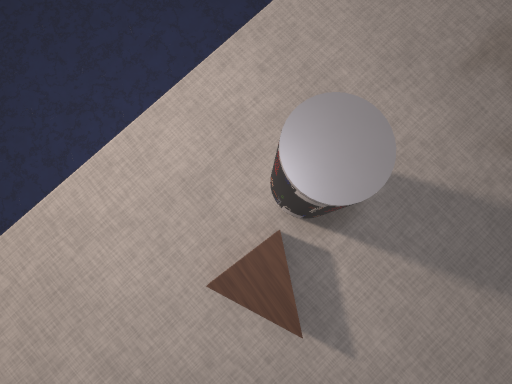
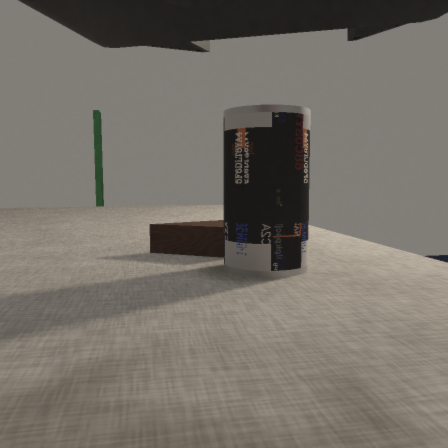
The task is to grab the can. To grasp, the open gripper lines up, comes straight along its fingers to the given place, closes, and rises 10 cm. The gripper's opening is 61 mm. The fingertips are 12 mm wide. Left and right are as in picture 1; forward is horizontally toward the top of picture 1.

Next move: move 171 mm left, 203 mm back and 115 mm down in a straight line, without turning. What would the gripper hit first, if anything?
The can
